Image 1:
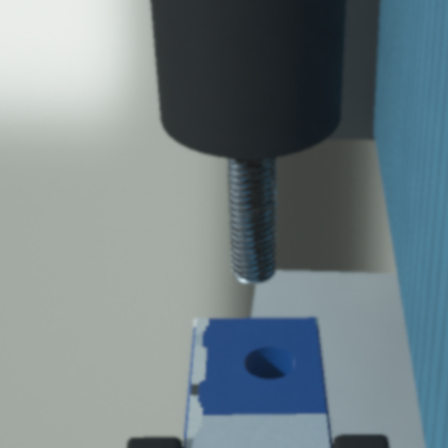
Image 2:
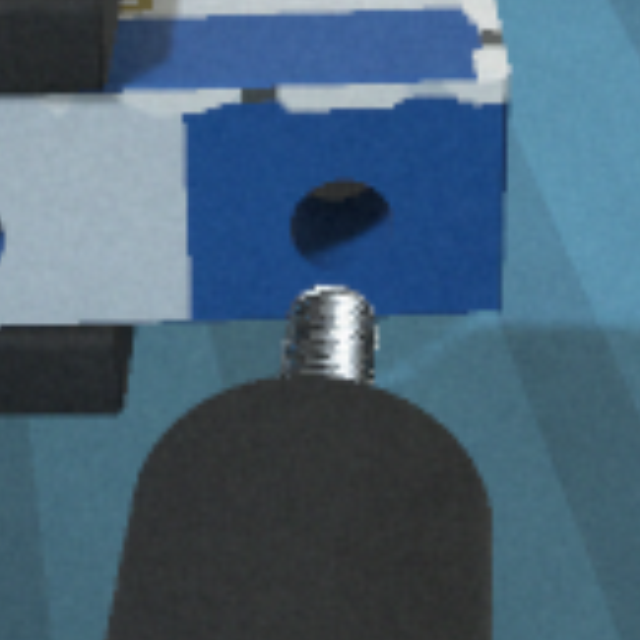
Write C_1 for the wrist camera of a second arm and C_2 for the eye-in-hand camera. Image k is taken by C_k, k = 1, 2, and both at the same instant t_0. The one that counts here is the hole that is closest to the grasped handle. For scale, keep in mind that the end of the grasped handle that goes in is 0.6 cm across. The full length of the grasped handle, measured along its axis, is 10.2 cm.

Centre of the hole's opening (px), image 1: [269, 362]
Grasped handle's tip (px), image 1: [253, 271]
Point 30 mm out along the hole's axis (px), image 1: [268, 172]
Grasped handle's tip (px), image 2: [331, 322]
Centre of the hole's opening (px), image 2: [342, 226]
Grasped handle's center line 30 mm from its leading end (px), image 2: [303, 596]
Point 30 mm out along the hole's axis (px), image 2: [366, 465]
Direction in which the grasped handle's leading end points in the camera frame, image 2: [0.10, -0.56, 0.82]
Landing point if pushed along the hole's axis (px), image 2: [320, 201]
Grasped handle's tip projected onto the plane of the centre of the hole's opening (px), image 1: [255, 369]

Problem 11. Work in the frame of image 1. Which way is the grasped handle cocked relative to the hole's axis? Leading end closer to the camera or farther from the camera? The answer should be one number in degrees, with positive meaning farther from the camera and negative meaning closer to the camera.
+6

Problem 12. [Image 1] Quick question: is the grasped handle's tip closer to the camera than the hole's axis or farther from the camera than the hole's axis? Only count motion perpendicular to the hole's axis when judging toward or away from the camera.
Closer

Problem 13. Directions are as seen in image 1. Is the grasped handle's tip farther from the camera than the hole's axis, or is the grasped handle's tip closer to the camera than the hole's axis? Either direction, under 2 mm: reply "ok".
ok
